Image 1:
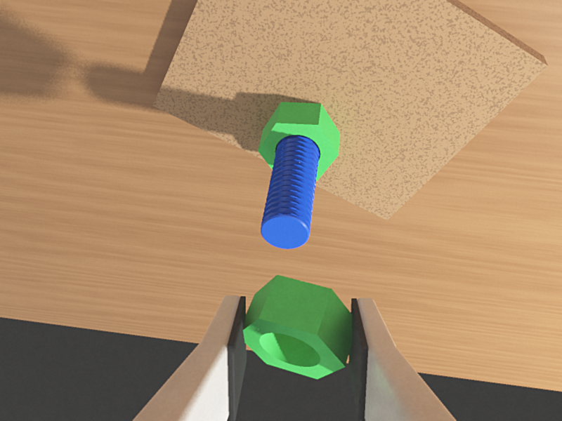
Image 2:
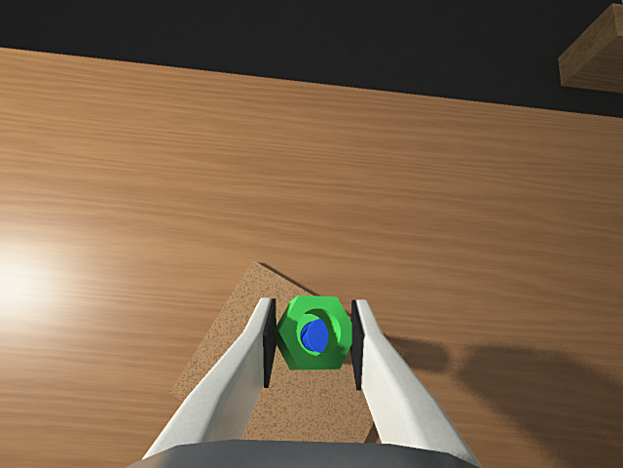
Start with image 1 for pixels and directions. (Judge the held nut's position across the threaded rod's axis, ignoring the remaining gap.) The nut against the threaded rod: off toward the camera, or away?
toward the camera

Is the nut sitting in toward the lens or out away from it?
in

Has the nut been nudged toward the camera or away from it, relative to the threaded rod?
Toward it

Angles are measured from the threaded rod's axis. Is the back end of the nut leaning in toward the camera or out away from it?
away

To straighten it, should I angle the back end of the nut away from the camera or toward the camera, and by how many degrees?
Toward the camera, 6.2 degrees

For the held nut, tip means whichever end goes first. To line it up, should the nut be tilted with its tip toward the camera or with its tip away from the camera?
Tilt it 6.2° with its tip away from the camera.

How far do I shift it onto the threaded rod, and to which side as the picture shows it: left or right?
8.9 mm to the left

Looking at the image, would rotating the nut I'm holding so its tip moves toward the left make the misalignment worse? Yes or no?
No
